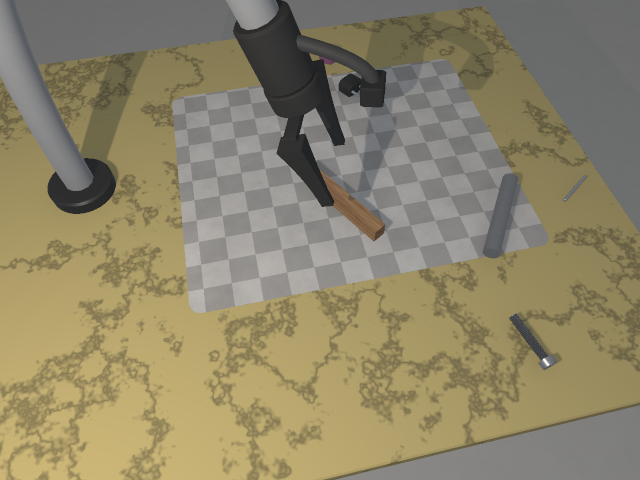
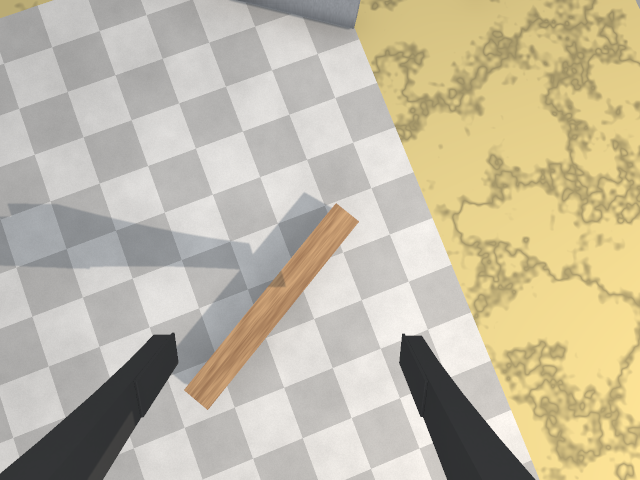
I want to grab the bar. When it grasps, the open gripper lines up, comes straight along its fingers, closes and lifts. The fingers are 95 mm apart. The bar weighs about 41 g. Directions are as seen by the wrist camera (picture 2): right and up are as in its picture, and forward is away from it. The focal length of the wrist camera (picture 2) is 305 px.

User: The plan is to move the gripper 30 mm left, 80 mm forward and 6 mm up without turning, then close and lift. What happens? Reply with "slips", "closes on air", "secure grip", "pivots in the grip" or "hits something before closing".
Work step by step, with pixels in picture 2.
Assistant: Open fingertips: (187, 298) and (326, 299)
Their height above the table: 8 mm
Way in: clear.
The fingers overlap it by 19 mm from their tips.
Width at the pads: 37 mm
Once gripped, the pads press on it head-on.
Weight: about 41 g
Center of mass: (275, 301)
The pads can hold that.
Answer: secure grip

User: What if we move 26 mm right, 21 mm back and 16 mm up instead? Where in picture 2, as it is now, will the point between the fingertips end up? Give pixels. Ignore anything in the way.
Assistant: (356, 322)

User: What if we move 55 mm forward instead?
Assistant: (298, 315)

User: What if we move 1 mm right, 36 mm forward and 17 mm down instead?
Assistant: (297, 355)

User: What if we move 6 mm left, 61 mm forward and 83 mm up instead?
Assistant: (290, 180)

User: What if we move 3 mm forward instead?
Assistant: (289, 345)

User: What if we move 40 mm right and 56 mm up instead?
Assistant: (382, 215)

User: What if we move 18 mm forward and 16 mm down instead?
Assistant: (293, 367)
